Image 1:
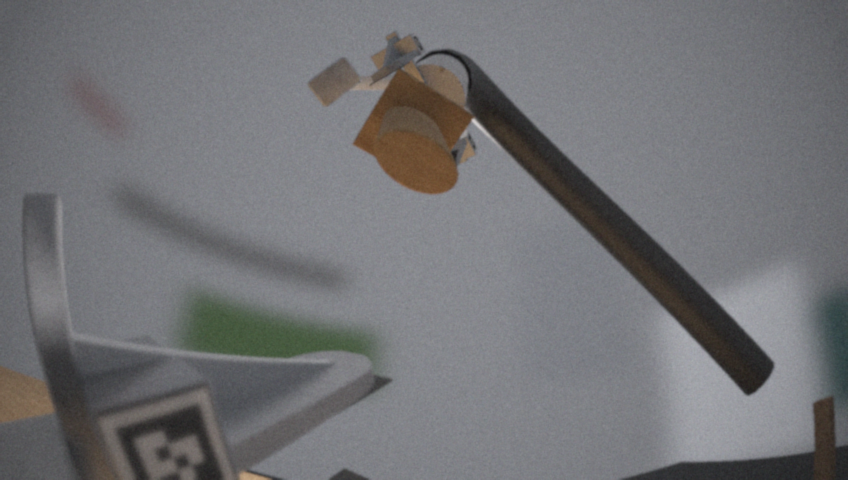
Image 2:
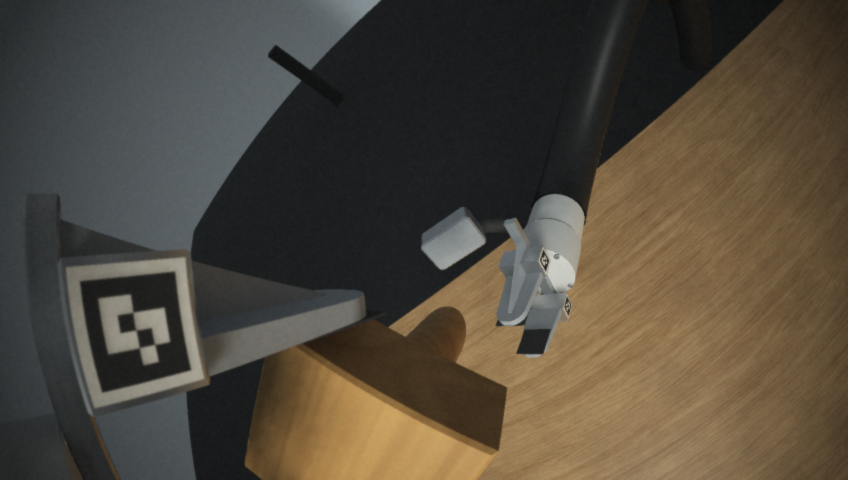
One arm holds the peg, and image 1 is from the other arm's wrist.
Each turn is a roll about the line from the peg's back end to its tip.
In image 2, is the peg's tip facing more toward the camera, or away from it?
Away
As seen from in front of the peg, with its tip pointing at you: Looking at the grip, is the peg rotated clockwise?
No
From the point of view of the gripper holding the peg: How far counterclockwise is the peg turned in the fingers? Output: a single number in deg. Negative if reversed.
-28
